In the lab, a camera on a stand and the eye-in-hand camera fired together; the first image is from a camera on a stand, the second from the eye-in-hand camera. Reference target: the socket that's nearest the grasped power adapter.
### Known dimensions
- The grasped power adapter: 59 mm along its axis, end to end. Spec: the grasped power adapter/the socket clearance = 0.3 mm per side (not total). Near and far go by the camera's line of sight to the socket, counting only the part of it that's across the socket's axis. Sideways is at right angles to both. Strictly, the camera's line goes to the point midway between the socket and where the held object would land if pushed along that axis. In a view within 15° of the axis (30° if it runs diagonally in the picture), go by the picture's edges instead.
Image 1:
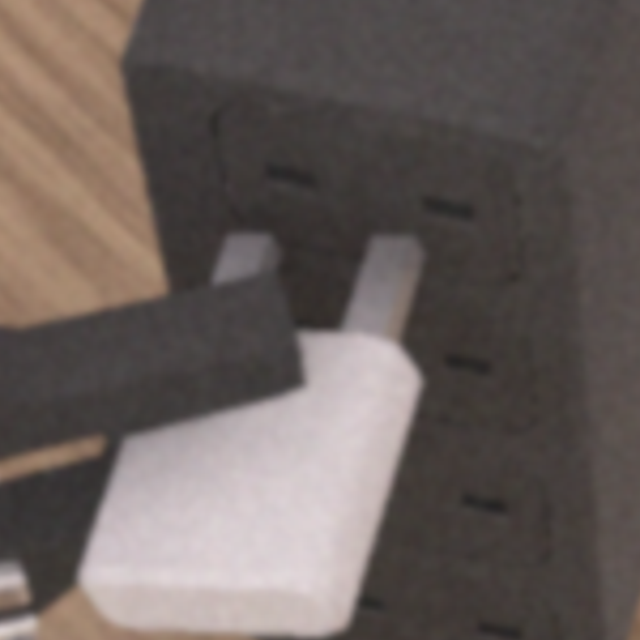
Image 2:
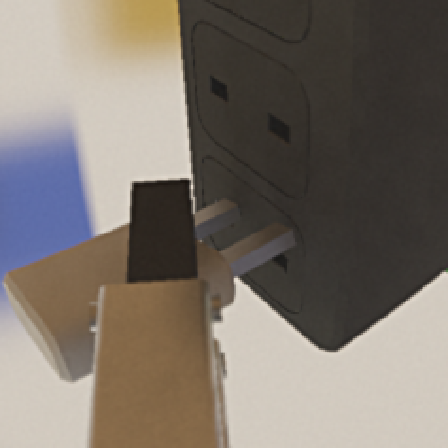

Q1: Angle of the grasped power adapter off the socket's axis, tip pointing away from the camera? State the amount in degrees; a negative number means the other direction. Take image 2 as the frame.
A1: -1

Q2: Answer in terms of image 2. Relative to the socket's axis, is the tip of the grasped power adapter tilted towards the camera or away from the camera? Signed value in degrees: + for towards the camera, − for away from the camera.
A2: +1
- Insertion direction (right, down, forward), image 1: [0.24, -0.89, 0.39]
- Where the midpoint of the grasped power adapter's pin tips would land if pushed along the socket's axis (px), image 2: x=265, y=216
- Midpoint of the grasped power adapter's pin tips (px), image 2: x=259, y=219
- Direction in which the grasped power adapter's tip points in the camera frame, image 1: [0.22, -0.89, 0.41]

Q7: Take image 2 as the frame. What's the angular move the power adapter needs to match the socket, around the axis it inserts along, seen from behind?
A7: 18 degrees clockwise

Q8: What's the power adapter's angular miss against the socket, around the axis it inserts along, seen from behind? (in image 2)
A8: 18 degrees counterclockwise
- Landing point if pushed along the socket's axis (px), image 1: x=331, y=230
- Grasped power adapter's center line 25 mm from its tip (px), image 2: x=169, y=264
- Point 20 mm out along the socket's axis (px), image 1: x=327, y=318

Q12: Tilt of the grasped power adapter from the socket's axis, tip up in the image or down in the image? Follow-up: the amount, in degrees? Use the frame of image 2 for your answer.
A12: 0 degrees
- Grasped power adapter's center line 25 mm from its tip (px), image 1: x=278, y=393
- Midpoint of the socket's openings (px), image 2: x=249, y=235
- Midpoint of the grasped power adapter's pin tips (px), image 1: x=327, y=241
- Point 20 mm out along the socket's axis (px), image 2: x=183, y=269

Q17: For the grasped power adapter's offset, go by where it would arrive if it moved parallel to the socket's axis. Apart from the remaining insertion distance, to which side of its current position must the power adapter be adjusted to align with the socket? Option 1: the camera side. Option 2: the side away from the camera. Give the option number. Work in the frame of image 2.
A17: 2
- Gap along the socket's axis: 1.8 mm

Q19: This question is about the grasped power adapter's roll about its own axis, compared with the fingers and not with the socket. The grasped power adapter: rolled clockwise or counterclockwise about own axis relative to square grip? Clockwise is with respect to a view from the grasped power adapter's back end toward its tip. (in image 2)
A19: Counterclockwise
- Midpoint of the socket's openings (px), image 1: x=369, y=195

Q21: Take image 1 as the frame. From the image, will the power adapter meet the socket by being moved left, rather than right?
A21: No

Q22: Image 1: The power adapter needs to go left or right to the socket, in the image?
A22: Right
